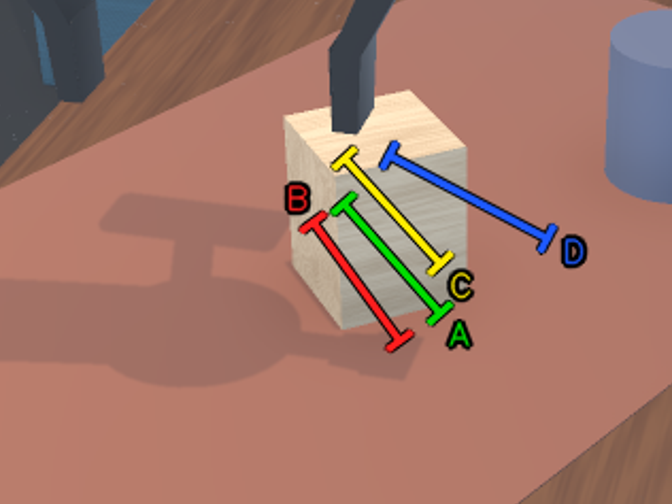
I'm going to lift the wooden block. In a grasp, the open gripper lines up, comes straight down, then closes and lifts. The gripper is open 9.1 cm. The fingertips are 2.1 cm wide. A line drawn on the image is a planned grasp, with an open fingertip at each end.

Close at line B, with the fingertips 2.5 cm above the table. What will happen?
A finger hits the wooden block on the way in.
